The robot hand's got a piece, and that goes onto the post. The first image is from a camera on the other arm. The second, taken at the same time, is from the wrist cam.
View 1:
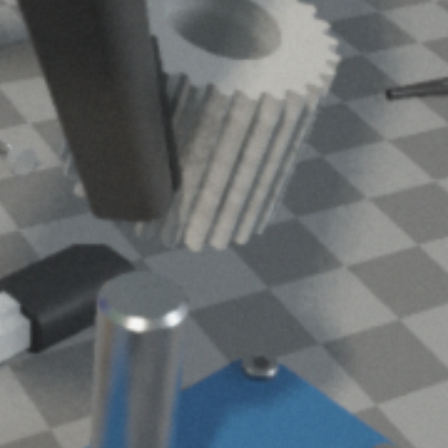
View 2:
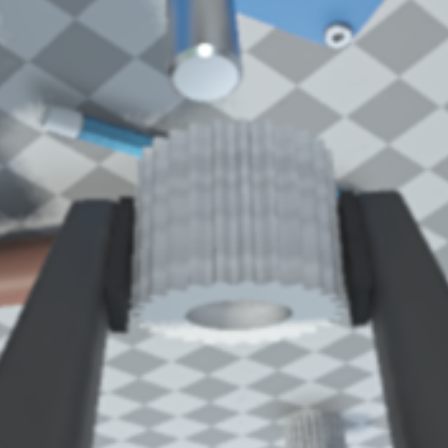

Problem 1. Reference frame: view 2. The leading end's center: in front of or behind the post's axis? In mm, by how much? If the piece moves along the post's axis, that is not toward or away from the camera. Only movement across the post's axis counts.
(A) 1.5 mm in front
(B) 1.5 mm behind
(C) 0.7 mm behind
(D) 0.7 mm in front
B

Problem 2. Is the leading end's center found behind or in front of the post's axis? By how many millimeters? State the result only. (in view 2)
behind, 1.5 mm

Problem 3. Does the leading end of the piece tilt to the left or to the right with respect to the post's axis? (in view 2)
right

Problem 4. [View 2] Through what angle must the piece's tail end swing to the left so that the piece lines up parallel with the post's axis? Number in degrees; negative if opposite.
-3

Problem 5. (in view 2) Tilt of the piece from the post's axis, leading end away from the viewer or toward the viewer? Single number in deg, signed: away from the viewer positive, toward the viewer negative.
-12

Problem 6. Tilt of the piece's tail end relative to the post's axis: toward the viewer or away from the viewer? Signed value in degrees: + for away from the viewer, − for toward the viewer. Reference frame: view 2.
12
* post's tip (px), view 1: [143, 295]
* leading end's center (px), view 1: [170, 171]
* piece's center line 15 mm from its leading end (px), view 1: [203, 79]
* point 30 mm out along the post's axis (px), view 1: [158, 100]
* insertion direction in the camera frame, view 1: [-0.09, 0.80, 0.59]
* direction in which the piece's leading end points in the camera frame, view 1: [-0.28, 0.71, 0.65]
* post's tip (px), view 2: [205, 78]
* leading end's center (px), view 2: [235, 166]
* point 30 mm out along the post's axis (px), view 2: [216, 227]
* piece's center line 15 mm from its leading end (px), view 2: [237, 259]
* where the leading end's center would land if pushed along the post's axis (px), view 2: [227, 82]
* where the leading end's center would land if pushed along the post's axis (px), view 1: [161, 282]

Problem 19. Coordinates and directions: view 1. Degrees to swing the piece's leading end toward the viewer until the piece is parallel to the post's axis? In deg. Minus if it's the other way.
6

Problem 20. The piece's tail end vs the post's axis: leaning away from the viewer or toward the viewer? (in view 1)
toward
